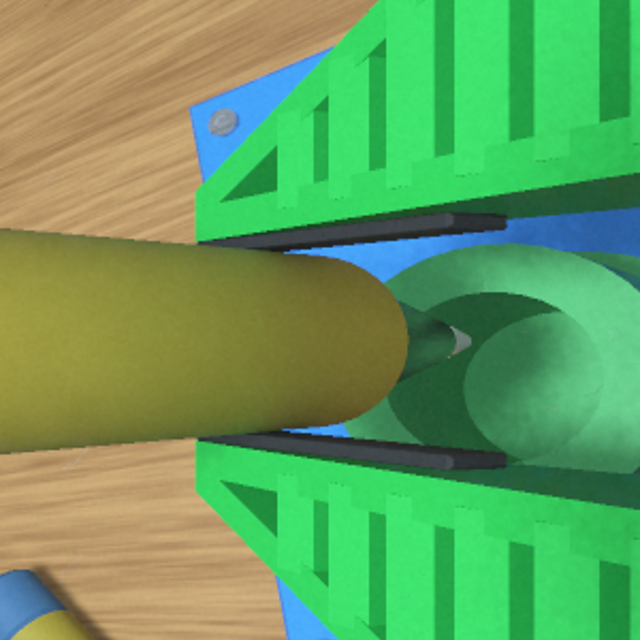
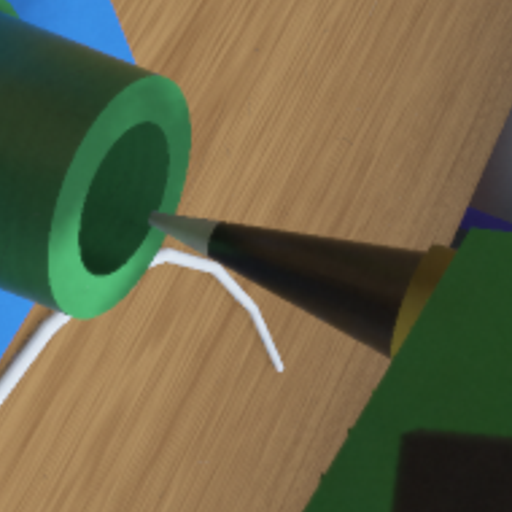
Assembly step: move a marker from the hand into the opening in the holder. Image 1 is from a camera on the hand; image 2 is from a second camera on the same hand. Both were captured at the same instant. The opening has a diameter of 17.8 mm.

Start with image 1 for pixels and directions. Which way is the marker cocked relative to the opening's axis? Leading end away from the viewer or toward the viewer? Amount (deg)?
1 degree away
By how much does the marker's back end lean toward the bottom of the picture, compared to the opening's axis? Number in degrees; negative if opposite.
+5
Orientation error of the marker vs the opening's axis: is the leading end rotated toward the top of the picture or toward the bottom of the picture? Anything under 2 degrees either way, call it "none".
Up
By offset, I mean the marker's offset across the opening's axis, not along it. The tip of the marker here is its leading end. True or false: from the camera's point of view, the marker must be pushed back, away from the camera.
False
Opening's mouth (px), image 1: (485, 377)
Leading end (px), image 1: (462, 341)
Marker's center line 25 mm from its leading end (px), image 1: (343, 341)
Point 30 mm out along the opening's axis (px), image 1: (340, 354)
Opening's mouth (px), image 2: (126, 200)
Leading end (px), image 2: (152, 218)
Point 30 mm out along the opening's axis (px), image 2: (384, 301)
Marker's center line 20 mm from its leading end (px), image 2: (317, 274)
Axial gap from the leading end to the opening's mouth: 1.7 mm
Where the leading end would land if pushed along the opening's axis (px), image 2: (138, 212)
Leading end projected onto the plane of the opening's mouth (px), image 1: (469, 342)
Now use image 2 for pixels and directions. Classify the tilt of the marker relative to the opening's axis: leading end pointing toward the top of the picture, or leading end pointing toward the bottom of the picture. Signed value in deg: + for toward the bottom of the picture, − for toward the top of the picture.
+3
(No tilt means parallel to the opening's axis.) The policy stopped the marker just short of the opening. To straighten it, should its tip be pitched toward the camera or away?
Its tip should be pitched toward the camera.
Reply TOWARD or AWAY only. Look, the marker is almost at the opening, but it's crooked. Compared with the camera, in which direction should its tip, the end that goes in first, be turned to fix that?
TOWARD
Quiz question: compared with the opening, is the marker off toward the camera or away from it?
Away from it
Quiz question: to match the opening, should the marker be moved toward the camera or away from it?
Toward it
